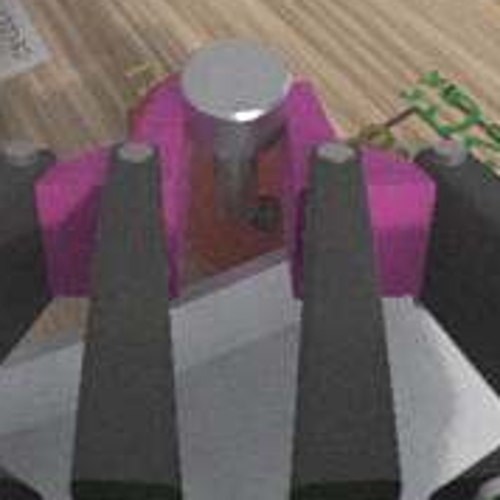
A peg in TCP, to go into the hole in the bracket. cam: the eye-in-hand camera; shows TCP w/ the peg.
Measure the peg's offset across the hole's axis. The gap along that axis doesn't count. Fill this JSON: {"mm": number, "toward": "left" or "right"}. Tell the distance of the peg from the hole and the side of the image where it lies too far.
{"mm": 6.0, "toward": "left"}
